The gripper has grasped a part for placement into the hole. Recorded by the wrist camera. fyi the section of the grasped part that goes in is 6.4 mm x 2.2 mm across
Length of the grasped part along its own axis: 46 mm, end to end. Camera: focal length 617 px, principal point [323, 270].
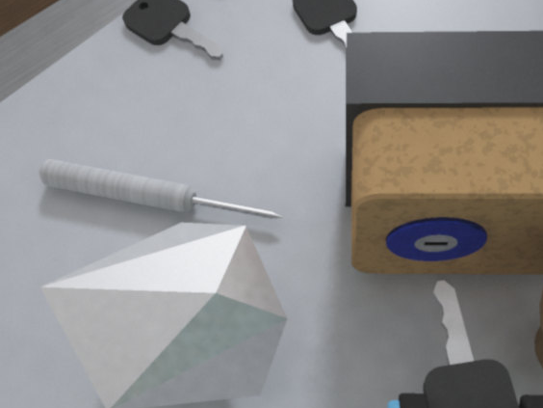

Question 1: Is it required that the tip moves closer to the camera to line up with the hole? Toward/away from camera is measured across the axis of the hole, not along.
No
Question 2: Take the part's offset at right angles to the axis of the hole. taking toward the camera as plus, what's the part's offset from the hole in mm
+3 mm
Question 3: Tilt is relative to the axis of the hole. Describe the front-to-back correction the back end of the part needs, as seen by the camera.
Leaning away from the camera
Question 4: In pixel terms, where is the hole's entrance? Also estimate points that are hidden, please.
[436, 243]
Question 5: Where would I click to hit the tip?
[440, 282]
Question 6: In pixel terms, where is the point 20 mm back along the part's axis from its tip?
[457, 350]
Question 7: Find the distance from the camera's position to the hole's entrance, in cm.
18.4 cm
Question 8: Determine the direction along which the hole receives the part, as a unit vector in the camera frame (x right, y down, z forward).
[0.02, -0.94, 0.35]
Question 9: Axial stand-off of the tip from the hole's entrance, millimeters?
13 mm
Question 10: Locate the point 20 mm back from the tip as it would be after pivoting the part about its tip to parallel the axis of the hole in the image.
[443, 352]
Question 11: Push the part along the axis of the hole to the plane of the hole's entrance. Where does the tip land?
[437, 239]
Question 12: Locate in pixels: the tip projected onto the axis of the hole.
[438, 286]
